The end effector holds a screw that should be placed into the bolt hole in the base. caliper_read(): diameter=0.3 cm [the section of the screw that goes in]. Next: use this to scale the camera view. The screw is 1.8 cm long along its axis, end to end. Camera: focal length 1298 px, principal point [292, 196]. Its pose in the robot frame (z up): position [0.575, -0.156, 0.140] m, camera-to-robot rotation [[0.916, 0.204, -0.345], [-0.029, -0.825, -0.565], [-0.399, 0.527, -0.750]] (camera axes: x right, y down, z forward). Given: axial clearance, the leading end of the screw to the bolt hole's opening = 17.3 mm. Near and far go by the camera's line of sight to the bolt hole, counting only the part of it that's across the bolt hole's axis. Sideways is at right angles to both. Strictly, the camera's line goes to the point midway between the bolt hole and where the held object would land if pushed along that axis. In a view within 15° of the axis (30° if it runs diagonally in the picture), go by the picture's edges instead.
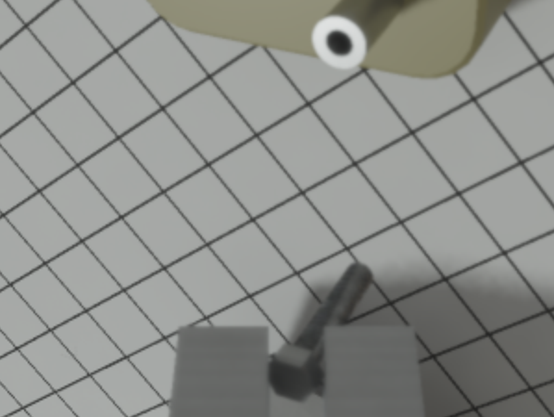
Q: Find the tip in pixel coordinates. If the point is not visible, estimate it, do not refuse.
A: [360, 273]

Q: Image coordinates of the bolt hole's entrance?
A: [339, 43]

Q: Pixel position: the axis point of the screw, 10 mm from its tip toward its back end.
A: [322, 330]

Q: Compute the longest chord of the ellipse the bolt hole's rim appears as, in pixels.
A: 31

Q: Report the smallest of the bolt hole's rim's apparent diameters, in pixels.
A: 25

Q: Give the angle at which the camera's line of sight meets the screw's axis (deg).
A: 40

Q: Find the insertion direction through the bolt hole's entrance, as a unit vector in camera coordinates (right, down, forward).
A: [0.40, -0.53, 0.75]

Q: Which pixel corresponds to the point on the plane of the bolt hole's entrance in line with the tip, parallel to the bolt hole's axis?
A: [417, 183]

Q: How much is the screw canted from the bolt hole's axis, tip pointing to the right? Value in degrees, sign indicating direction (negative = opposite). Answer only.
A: 1

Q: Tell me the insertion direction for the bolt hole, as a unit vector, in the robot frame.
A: [0.00, 0.00, -1.00]

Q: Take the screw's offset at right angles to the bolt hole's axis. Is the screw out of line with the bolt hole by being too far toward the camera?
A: No

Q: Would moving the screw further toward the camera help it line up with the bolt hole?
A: Yes

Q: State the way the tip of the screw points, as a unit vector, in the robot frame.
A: [0.00, -0.05, -1.00]

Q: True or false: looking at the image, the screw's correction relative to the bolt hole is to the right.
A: False

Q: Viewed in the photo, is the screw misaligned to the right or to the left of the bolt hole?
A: Right

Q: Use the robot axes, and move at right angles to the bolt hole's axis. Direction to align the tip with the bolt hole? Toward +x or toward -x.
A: -x

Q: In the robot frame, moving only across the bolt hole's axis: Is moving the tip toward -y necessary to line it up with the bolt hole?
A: no

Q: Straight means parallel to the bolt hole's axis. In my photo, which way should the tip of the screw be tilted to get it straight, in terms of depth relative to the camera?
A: Toward the camera

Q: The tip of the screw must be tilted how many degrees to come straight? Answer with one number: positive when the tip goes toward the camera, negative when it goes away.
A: +2°

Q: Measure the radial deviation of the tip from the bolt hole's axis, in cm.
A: 1.8
